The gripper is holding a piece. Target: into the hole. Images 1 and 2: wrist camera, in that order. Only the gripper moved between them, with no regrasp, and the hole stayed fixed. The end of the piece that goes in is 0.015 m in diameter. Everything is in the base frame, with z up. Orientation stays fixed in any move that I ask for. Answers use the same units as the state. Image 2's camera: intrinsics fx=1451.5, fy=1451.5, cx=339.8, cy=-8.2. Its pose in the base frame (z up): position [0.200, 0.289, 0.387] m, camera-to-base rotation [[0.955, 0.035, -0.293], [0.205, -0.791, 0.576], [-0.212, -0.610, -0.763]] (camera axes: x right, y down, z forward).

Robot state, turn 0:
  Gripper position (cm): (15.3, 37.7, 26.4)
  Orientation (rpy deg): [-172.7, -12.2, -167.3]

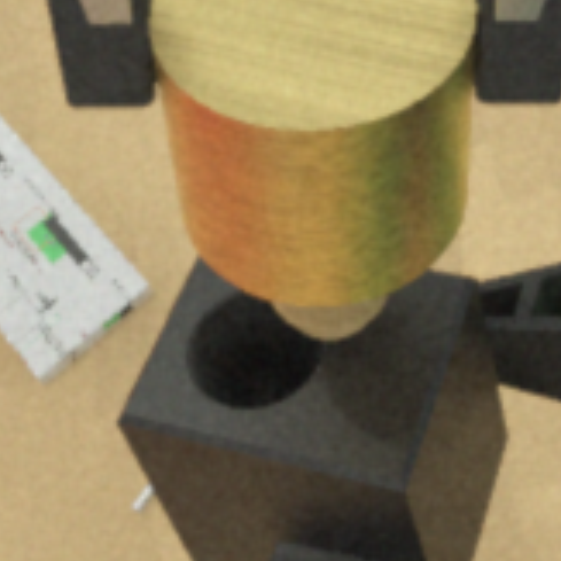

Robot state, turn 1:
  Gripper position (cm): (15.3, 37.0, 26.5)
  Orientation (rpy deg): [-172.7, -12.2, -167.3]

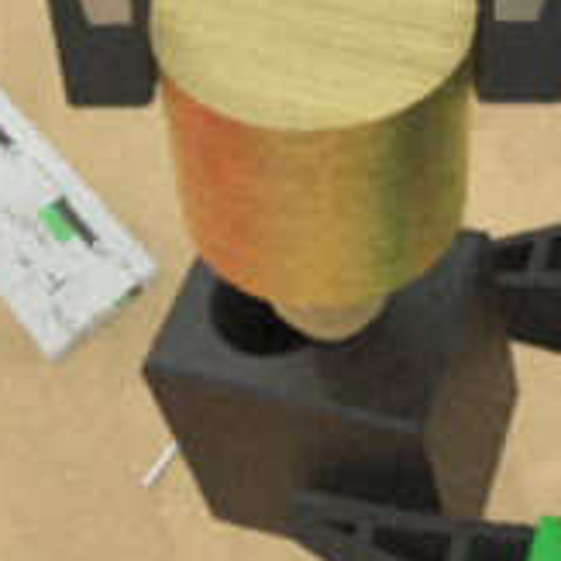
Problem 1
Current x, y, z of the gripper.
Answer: (15.3, 37.0, 26.5)
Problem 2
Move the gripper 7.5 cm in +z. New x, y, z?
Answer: (15.3, 37.0, 34.0)
